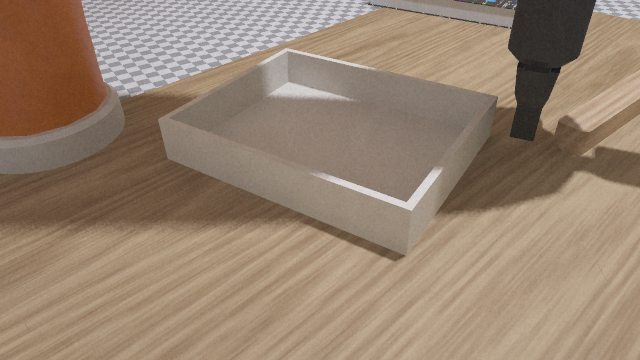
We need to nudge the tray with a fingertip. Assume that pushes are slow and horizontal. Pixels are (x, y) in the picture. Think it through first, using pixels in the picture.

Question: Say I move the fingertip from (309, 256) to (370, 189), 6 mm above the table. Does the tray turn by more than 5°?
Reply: Center of mass: (332, 135)
Looking along the push, its line passes 42 mm right of the center of mass.
Pushing on the right turns it counterclockwise.
Answer: Yes
